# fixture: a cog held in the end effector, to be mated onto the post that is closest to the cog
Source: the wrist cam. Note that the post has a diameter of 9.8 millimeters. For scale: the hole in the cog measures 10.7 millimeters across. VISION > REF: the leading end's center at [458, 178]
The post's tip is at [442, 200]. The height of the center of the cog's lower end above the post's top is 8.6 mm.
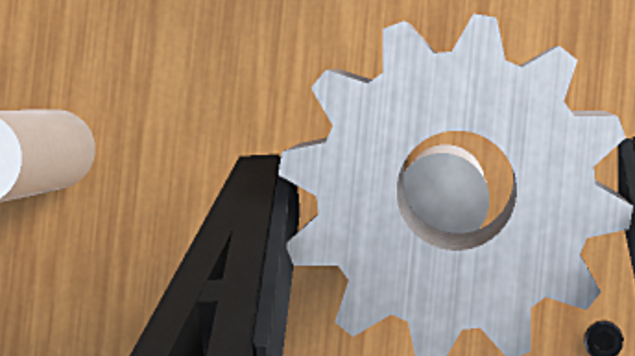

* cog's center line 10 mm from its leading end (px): [457, 186]
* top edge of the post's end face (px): [442, 153]
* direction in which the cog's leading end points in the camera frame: [-0.06, 0.02, 1.00]
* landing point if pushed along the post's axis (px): [458, 174]

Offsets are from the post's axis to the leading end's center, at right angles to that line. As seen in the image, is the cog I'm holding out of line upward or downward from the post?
upward

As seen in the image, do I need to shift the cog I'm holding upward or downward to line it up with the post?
downward
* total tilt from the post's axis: 1.7°
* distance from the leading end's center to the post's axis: 3.1 mm
